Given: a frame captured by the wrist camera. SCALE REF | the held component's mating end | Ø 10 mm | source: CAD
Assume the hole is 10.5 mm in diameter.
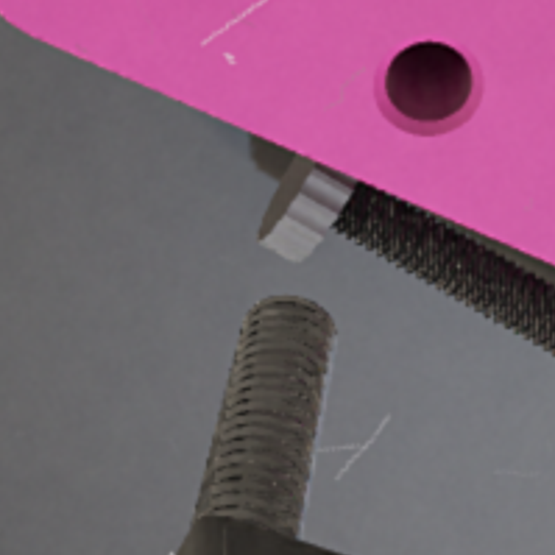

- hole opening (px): (428, 86)
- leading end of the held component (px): (290, 330)
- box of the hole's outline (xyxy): [384, 45, 472, 126]
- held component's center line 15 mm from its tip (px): (269, 427)
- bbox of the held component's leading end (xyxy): [244, 293, 337, 366]
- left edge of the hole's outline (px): (384, 81)
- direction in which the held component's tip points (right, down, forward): [0.22, -0.62, 0.76]
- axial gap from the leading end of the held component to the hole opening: 43 mm
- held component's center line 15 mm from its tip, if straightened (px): (273, 412)
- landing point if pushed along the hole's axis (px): (325, 153)
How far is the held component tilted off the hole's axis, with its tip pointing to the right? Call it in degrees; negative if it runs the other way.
1
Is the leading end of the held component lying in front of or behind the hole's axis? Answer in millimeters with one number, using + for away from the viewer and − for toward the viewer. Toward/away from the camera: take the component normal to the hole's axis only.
10
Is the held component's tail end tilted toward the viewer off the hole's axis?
no
